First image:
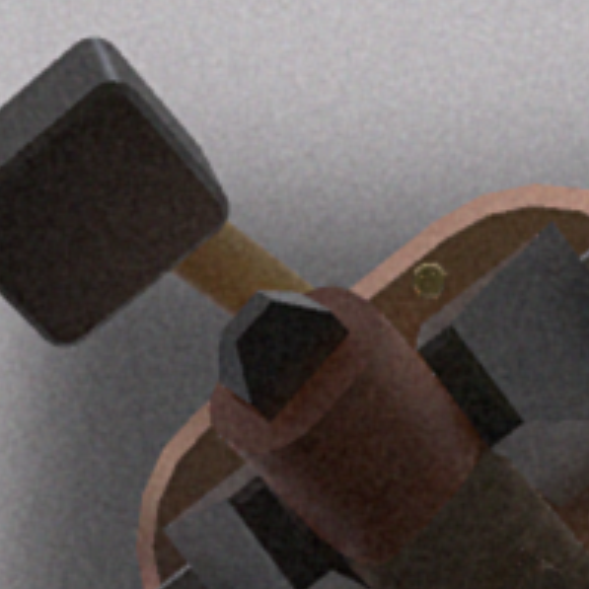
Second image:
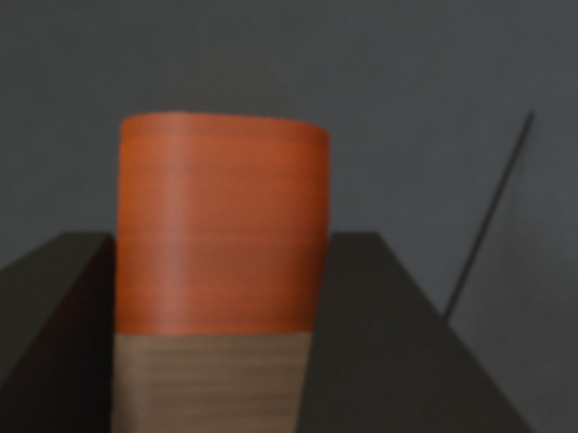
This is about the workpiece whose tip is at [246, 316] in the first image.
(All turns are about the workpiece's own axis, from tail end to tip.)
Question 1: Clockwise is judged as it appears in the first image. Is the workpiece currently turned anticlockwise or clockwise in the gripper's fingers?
Anticlockwise
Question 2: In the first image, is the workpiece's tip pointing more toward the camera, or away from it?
Toward
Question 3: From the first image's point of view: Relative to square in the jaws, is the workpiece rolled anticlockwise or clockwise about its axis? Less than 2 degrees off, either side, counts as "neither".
Anticlockwise
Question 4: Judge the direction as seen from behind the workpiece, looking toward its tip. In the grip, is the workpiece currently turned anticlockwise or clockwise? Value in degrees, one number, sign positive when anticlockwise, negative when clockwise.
-17
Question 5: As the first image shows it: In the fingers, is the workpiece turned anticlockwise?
Yes
